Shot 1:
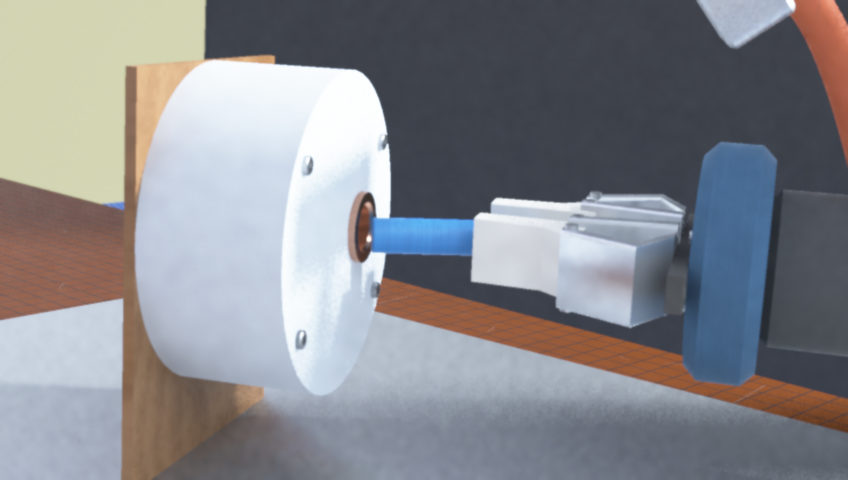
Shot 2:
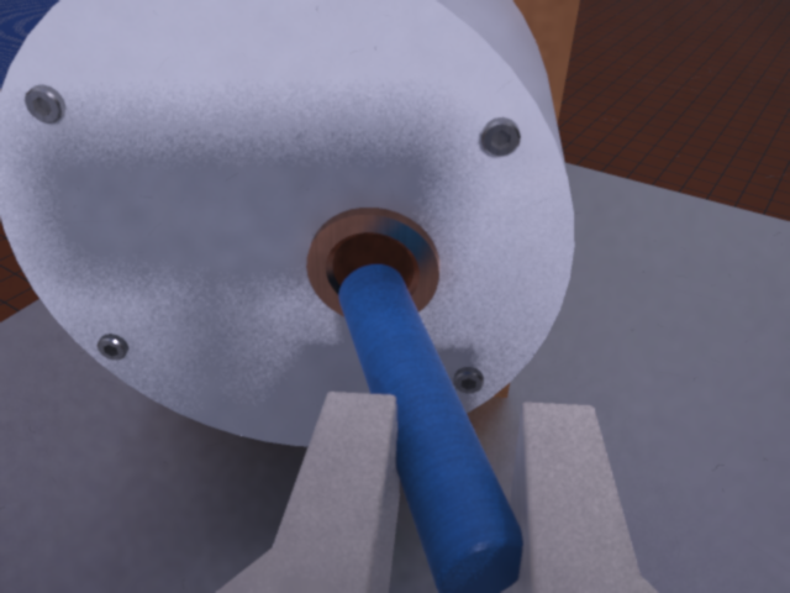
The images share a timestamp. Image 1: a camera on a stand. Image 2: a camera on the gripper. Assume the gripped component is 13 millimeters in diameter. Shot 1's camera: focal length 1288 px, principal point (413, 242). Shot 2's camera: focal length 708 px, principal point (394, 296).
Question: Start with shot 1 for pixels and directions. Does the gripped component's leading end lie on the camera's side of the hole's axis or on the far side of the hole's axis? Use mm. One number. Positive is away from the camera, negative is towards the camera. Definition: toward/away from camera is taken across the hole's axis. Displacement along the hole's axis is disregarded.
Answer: 0.5
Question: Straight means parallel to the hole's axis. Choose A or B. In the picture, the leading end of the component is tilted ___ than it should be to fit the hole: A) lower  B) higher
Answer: A
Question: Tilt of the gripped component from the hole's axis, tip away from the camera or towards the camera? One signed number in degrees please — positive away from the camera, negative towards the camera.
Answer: -20
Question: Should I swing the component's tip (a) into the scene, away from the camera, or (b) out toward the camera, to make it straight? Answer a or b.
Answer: a
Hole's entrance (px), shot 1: (365, 227)
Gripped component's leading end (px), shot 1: (371, 235)
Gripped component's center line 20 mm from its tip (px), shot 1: (426, 236)
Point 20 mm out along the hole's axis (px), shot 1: (418, 232)
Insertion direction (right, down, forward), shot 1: [-0.96, -0.10, 0.26]
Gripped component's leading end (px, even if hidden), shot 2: (371, 290)
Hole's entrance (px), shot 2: (372, 272)
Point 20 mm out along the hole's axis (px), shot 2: (357, 339)
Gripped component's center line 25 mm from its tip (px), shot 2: (406, 377)
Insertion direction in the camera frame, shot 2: [0.10, -0.60, 0.79]
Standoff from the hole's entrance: 2.2 mm
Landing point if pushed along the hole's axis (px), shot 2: (372, 283)
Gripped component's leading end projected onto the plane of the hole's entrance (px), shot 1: (365, 234)
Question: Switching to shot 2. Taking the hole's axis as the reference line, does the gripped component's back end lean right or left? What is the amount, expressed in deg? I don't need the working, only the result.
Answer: 20 deg right
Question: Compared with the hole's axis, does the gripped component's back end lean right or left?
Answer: Right
